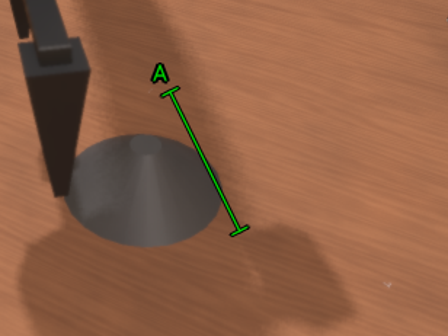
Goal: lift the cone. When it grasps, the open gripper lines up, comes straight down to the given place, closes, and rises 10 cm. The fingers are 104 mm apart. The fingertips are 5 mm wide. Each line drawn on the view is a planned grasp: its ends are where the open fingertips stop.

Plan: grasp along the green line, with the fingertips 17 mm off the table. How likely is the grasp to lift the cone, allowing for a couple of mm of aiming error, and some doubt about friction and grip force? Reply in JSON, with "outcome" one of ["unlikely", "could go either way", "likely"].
{"outcome": "unlikely"}
